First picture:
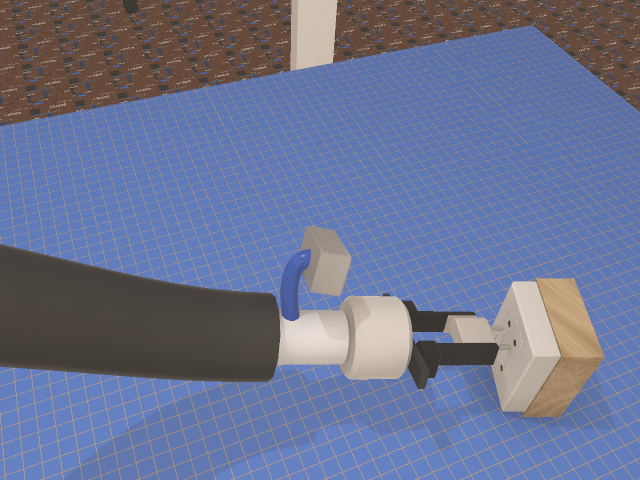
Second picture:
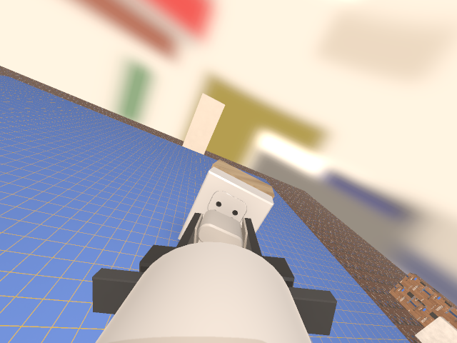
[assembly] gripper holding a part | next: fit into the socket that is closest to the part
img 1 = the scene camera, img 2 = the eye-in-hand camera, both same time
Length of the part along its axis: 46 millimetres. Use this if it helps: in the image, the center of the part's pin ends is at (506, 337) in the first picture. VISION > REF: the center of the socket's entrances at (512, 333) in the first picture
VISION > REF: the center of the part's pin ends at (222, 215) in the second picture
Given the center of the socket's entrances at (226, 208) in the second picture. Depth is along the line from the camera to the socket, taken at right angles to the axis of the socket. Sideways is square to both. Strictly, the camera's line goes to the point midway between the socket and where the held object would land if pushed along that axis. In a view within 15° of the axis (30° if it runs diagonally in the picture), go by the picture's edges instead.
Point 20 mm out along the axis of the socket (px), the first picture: (488, 333)
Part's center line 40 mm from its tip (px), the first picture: (462, 337)
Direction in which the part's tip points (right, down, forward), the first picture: [0.97, 0.04, 0.23]
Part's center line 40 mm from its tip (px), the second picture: (220, 236)
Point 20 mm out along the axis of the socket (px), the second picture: (222, 218)
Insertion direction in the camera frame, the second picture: [0.17, -0.23, 0.96]
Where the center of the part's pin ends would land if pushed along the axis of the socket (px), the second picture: (223, 213)
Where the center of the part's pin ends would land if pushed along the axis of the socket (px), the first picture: (509, 337)
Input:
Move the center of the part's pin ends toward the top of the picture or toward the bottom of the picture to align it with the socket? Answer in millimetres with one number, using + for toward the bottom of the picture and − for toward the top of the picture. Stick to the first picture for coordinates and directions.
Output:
-3.6
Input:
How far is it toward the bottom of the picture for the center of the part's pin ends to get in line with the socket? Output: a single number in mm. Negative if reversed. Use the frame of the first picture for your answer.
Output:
-3.6
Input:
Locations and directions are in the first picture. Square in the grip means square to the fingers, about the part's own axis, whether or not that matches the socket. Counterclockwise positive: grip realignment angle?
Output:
+20°
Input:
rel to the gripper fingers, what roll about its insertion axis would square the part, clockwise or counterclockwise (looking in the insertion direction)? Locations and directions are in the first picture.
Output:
counterclockwise
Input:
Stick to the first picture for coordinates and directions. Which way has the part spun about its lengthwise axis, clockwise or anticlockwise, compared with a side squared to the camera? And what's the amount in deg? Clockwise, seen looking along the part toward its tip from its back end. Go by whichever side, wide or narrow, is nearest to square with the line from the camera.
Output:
Anticlockwise, 34 deg
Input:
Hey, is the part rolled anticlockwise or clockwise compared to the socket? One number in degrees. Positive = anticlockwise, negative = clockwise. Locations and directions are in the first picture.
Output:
+1
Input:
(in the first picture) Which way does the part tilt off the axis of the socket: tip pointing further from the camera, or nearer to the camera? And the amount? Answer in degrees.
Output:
Further, 11 deg
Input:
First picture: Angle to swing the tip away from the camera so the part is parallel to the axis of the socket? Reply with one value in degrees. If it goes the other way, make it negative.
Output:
-11
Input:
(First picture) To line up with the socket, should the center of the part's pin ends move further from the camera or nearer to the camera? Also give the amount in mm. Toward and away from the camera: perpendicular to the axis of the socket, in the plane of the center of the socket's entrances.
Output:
Nearer, 6.3 mm
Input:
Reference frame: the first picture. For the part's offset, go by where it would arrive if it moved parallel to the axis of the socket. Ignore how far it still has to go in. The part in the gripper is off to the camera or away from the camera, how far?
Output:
Away from the camera, 6.3 mm.
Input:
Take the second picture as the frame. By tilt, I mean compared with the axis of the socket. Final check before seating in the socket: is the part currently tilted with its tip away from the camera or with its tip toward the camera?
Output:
It is tilted with its tip 8° away from the camera.
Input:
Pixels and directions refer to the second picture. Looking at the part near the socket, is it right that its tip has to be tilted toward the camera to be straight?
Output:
Yes
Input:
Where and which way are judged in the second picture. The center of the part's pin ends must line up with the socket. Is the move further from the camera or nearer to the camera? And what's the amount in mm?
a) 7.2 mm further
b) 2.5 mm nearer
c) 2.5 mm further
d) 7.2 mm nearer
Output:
d
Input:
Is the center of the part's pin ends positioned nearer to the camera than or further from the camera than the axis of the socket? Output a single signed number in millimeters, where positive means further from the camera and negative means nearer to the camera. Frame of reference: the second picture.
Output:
+7.2
